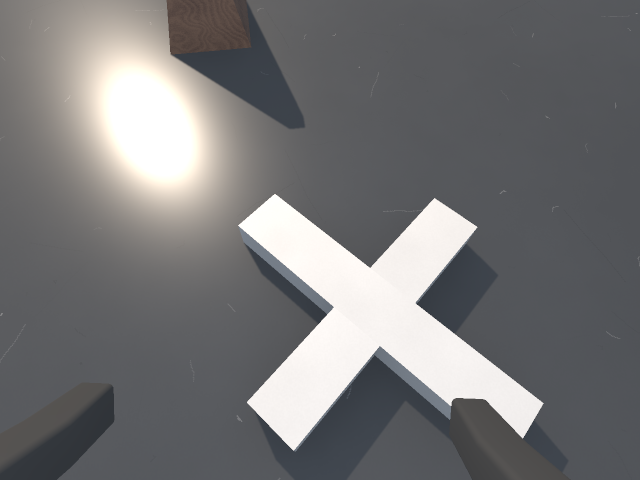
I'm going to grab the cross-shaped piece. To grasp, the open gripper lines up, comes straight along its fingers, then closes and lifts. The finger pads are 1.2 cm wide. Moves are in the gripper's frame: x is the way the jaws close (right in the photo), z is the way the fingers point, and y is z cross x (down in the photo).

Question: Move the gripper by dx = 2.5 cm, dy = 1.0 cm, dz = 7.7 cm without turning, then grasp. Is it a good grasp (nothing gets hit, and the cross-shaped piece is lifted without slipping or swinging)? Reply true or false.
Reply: false

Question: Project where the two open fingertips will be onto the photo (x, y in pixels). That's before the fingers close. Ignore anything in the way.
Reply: (253, 341) and (452, 349)

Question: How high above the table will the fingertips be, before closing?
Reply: -0.4 cm

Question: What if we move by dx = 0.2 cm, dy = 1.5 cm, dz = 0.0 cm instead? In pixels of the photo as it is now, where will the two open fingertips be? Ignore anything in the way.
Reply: (122, 456) and (453, 470)
